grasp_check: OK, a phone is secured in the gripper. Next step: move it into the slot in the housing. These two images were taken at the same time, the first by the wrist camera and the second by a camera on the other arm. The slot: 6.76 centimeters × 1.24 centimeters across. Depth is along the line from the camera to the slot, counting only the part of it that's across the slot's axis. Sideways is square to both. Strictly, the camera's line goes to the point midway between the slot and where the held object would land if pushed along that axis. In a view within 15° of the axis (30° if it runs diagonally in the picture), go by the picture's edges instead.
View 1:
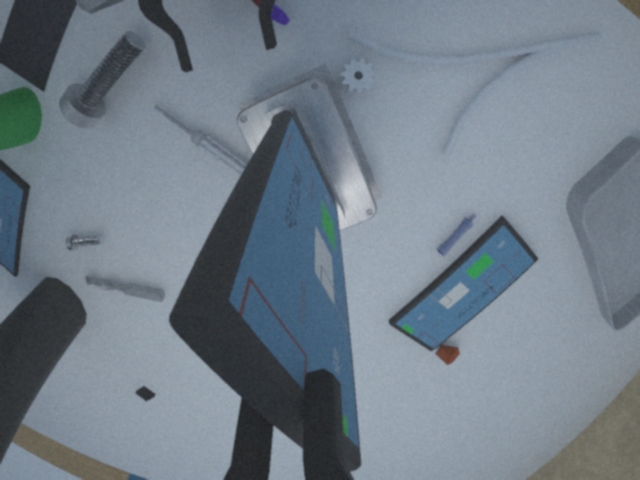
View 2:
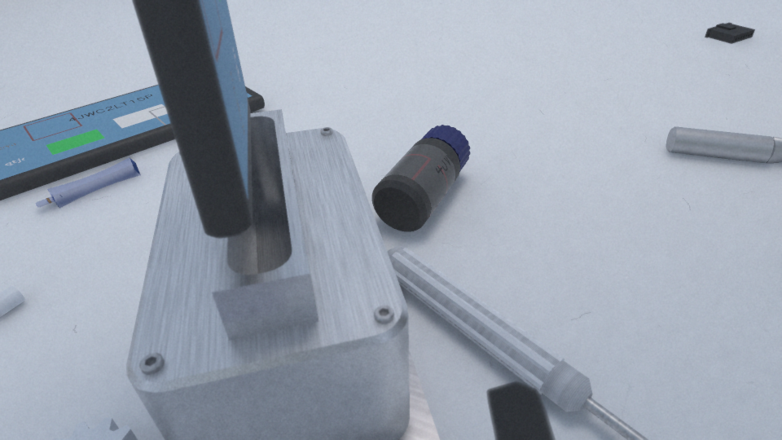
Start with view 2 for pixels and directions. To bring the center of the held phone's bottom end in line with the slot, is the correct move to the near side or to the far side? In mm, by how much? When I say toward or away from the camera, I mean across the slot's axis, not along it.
Far side, 2.3 mm

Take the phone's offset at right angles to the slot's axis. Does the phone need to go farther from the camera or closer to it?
Farther from the camera, by 2.3 mm.

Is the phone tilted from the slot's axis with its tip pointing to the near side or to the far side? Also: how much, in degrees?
Near side, 4°
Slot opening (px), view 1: (305, 169)
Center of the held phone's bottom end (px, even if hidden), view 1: (308, 165)
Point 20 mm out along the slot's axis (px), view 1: (302, 180)
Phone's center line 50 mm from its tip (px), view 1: (305, 208)
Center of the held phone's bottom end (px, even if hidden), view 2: (233, 160)
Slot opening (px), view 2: (255, 177)
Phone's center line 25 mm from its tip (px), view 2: (204, 46)
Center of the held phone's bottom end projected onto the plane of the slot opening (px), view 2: (239, 186)
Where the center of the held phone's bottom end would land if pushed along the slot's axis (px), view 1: (309, 162)

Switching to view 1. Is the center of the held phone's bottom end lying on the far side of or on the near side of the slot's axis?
Near side

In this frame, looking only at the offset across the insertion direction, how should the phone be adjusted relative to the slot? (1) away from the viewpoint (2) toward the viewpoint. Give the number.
1
